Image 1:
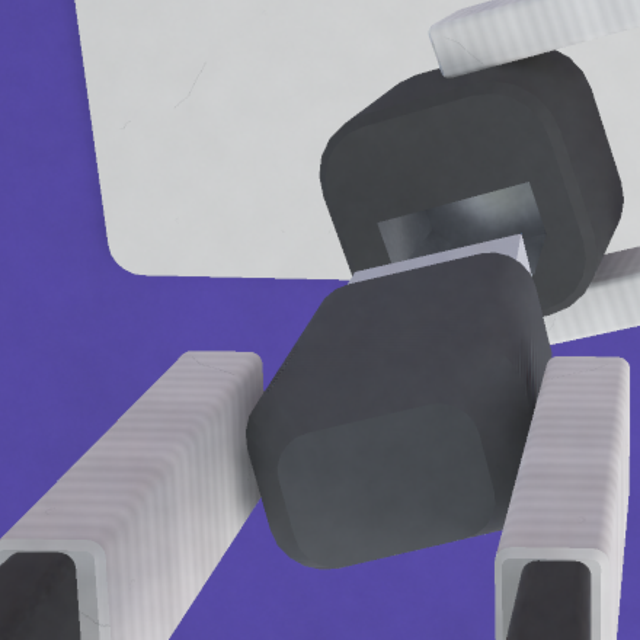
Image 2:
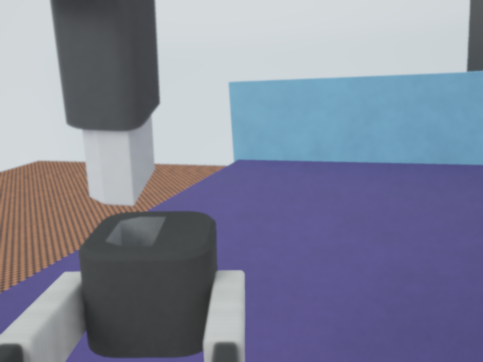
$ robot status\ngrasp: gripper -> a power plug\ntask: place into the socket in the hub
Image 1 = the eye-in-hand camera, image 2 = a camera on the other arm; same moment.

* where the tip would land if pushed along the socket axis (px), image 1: [472, 264]
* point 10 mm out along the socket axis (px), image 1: [446, 272]
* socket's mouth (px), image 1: [467, 245]
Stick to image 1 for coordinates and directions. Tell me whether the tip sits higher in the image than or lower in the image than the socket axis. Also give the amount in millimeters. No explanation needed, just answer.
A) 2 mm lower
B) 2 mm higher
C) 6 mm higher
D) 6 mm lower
A
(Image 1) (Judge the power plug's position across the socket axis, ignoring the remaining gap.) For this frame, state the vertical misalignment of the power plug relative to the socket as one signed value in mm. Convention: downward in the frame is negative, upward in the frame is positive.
-2 mm
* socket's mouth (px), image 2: [136, 230]
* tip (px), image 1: [449, 296]
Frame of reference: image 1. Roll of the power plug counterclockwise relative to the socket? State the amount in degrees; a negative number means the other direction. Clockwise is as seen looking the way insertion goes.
-4
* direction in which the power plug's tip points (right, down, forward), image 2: [-0.02, 0.90, 0.43]
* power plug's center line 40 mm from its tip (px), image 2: [107, 9]
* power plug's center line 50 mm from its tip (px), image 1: [395, 459]
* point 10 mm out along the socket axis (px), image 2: [133, 191]
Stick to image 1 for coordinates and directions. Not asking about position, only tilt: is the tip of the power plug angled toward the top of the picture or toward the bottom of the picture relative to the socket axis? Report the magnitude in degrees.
down, 5°
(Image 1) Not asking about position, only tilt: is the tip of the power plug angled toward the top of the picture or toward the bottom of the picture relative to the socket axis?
down
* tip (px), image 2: [122, 185]
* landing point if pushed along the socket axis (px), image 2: [125, 230]
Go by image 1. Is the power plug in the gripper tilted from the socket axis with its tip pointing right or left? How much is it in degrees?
left, 9°
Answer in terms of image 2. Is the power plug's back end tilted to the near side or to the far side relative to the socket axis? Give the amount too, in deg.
near side, 11°
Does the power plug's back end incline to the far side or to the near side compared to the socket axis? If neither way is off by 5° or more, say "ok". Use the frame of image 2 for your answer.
near side
